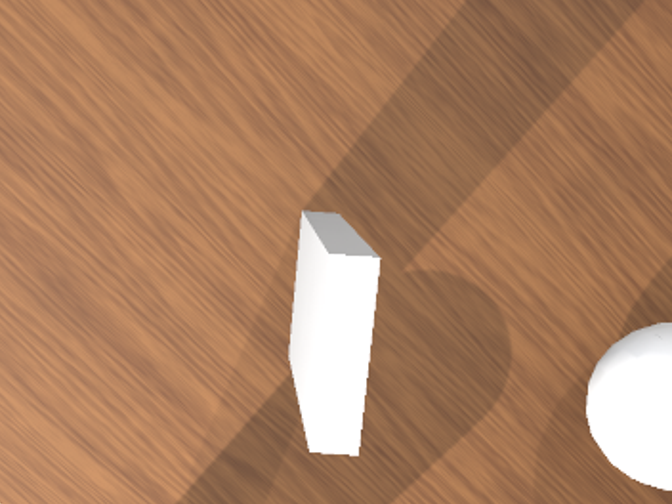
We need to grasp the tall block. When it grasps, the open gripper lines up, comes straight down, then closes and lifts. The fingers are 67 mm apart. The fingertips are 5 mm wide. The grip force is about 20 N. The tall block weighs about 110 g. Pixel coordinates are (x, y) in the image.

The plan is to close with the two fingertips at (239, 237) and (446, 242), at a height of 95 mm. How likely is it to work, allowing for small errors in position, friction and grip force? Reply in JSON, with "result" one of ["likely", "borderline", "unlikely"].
{"result": "borderline"}
